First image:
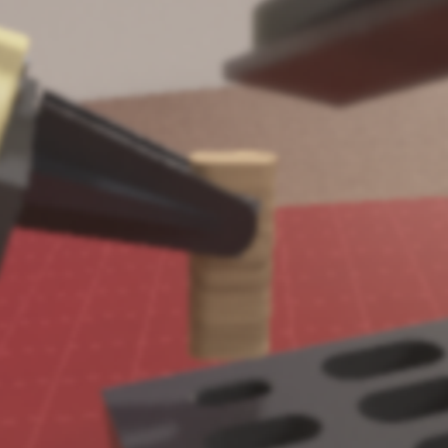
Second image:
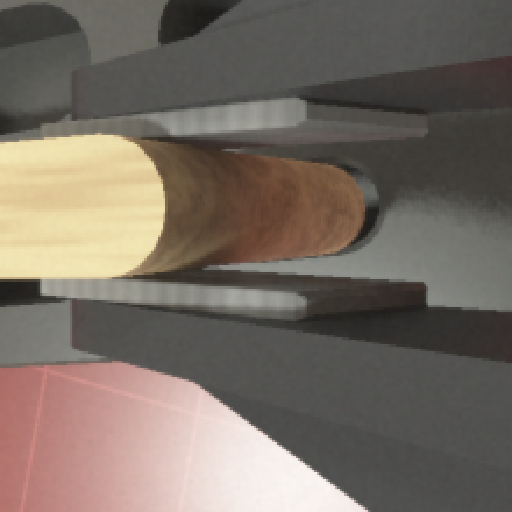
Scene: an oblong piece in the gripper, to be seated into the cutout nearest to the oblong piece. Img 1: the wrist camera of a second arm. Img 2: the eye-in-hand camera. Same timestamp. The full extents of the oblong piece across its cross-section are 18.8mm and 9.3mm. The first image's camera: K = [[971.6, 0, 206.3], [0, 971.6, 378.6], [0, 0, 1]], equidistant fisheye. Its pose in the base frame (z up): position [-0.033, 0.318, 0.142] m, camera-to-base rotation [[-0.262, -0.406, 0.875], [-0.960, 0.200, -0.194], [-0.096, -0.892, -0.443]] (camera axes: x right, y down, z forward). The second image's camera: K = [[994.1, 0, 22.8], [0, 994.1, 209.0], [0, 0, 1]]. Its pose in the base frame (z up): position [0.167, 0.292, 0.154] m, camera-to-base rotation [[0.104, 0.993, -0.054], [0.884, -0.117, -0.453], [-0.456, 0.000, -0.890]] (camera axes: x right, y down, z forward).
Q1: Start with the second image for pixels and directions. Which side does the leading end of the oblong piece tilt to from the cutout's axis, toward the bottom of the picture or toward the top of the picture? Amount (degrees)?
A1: 0 deg

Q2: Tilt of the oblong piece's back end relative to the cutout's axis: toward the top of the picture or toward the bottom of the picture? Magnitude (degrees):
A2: 0 deg

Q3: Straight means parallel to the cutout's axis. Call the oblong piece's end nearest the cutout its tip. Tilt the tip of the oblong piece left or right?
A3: Left

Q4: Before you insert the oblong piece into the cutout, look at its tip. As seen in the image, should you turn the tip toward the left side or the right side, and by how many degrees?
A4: The left side, 7 degrees

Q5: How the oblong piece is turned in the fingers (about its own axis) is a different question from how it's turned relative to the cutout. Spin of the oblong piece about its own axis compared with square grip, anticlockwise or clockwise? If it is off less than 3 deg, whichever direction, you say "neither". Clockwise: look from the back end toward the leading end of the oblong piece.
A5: neither

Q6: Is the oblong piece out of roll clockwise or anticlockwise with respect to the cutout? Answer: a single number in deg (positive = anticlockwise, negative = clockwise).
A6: -5

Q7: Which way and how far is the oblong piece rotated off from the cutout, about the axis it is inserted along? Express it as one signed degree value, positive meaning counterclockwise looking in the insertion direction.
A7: -5°
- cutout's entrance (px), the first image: (233, 391)
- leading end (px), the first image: (227, 351)
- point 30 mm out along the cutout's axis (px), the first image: (221, 271)
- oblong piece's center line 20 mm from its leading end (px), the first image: (230, 269)
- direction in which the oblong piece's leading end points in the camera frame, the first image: [-0.02, 0.90, 0.43]
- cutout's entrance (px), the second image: (291, 210)
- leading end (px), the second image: (273, 210)
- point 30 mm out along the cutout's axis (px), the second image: (217, 211)
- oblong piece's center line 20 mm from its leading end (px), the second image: (195, 210)
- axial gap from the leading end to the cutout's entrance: 11 mm
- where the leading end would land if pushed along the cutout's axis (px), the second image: (295, 210)
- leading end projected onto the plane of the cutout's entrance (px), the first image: (231, 391)

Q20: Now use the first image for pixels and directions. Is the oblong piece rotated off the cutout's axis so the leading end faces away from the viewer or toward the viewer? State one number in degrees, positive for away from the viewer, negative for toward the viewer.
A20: -1
